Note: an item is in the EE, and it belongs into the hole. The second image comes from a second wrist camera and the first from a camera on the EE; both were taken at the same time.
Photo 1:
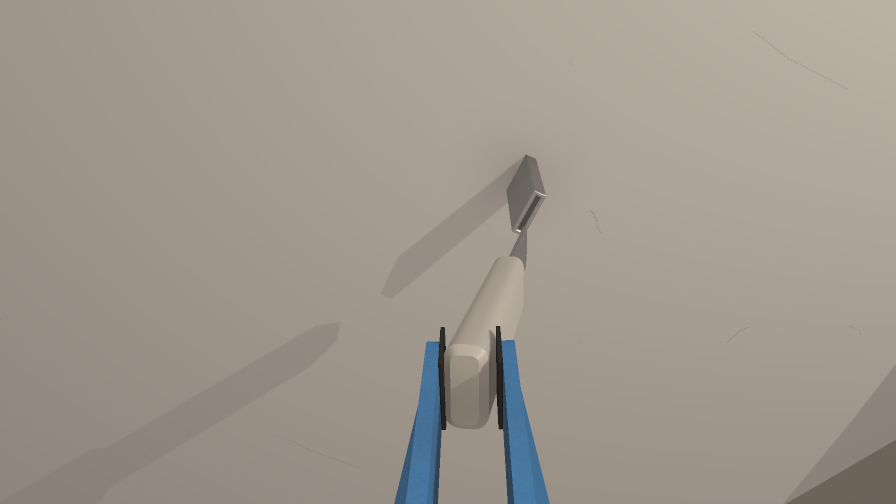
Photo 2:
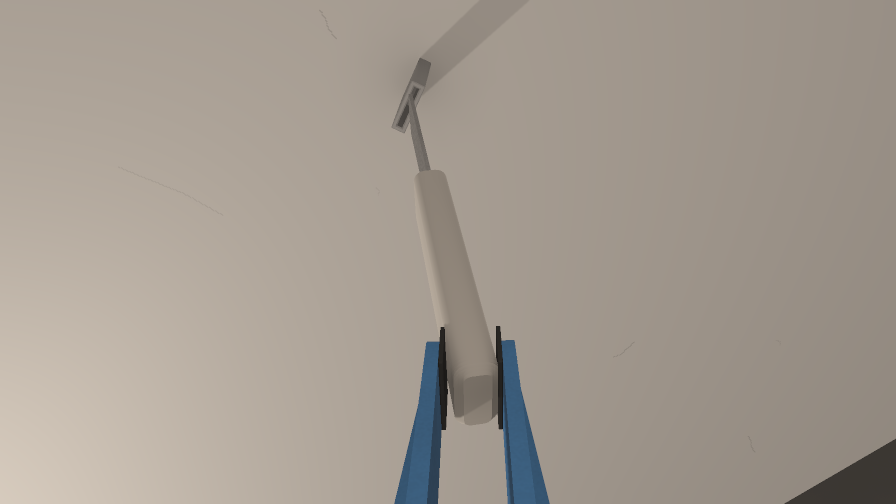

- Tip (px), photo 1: (526, 242)
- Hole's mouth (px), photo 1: (528, 214)
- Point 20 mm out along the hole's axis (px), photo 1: (532, 231)
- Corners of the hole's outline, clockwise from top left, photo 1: (536, 195), (540, 198), (521, 231), (517, 229)
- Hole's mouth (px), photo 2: (407, 107)
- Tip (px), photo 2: (409, 105)
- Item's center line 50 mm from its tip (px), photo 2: (424, 169)
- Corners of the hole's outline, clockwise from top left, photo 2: (414, 86), (419, 89), (402, 128), (396, 125)
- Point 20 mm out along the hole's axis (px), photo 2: (404, 120)
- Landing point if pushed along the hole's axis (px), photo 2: (413, 94)
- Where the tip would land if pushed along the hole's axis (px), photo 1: (523, 225)
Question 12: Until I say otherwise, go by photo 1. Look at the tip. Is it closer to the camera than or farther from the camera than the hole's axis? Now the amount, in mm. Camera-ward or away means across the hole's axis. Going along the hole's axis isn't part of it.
Farther, 5.0 mm
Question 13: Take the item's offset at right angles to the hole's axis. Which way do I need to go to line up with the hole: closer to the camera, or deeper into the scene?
Closer to the camera.
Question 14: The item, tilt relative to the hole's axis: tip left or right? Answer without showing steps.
Right
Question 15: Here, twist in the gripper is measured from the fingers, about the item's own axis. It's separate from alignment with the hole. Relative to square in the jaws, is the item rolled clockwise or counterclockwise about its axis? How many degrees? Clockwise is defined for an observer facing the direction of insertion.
Clockwise, 1.0°
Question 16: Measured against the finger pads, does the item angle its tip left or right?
Right
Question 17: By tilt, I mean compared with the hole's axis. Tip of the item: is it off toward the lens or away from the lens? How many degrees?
Away from the lens, 13.9°
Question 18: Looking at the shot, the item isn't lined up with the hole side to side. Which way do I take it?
Right
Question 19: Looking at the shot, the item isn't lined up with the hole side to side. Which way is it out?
Left
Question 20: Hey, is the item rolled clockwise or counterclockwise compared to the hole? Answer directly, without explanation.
Counterclockwise
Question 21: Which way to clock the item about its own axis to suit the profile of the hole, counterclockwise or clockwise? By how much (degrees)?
Clockwise, 27.0°
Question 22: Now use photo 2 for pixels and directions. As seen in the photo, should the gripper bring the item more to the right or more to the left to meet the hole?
It should bring it more to the left.
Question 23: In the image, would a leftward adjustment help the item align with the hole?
Yes
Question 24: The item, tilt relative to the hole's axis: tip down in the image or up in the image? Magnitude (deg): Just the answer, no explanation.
Up, 12.0°
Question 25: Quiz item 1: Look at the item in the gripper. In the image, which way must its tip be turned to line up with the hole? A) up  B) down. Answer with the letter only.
B
